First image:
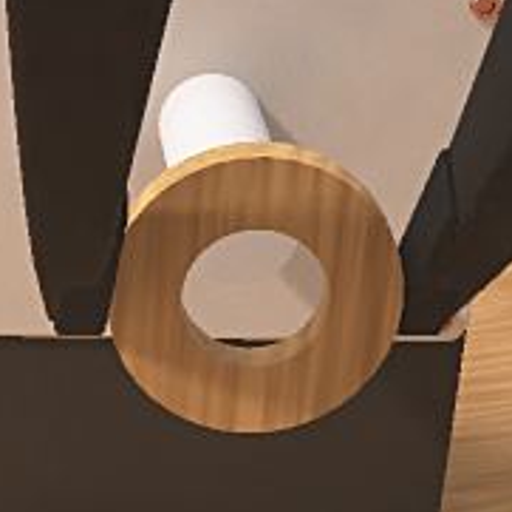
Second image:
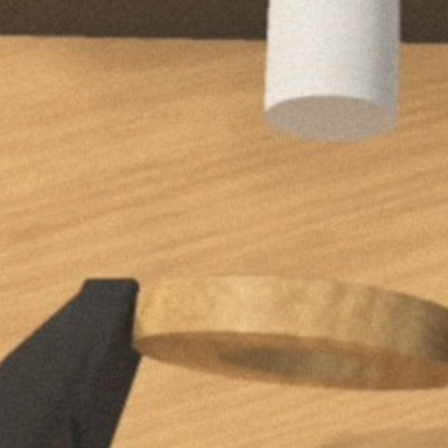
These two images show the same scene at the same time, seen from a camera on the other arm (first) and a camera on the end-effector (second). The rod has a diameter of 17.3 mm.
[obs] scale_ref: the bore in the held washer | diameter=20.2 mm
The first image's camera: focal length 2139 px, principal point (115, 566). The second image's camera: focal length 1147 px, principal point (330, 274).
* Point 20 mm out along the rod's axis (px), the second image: (325, 268)
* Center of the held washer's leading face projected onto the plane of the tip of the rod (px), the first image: (230, 206)
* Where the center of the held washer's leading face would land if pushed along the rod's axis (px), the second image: (312, 108)
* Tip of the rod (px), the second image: (330, 119)
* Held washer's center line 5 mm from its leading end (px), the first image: (254, 295)
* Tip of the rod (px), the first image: (242, 231)
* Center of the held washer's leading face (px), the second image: (304, 313)
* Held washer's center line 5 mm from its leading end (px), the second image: (300, 354)
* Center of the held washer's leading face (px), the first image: (252, 281)
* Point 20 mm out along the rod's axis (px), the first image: (259, 287)
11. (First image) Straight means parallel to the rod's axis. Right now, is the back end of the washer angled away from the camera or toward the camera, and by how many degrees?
Toward the camera, 2 degrees
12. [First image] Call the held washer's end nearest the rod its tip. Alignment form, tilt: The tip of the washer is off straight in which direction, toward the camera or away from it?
The tip is off straight by 2° away from the camera.
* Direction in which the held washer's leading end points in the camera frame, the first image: [-0.01, -0.51, 0.86]
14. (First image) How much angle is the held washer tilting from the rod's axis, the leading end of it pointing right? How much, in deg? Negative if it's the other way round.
3
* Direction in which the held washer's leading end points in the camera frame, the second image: [0.09, -0.97, 0.23]
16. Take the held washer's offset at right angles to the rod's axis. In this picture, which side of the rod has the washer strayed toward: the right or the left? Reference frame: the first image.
It has strayed toward the left.
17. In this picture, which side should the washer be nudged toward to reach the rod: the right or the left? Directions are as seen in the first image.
It should be nudged toward the right.
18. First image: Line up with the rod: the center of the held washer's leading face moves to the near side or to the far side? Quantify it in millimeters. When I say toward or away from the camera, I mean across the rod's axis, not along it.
4.5 mm to the far side
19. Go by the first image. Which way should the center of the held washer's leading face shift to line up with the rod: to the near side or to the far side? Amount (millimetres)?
4.5 mm to the far side
